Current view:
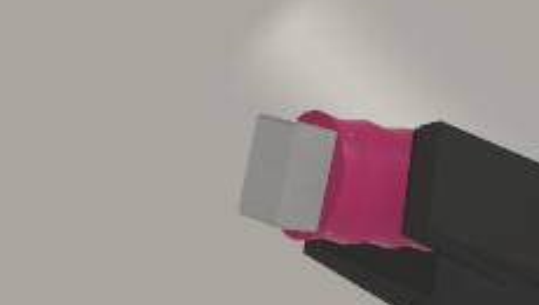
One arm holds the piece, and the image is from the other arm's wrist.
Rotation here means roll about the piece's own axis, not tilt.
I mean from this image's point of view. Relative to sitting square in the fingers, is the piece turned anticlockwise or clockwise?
clockwise
